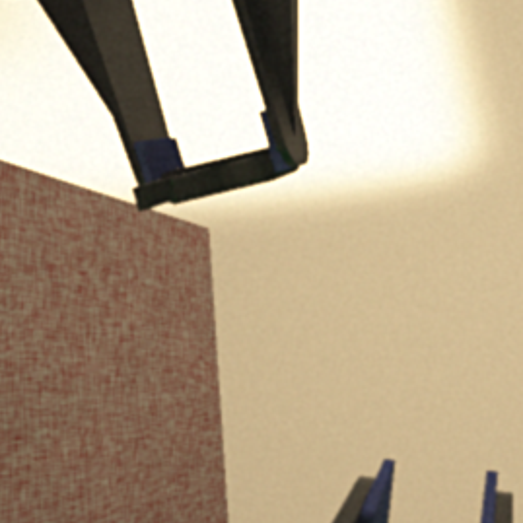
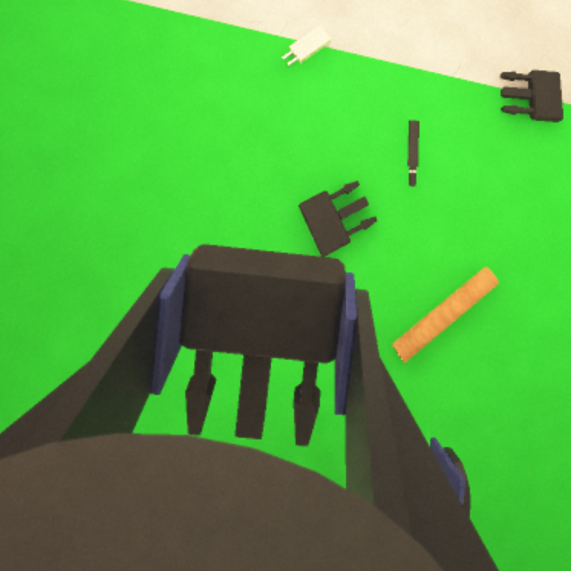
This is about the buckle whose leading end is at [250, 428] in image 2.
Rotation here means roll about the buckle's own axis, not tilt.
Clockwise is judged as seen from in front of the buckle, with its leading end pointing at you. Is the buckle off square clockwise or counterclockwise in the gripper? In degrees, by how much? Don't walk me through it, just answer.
Clockwise, 1°
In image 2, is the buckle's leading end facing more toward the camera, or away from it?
Away
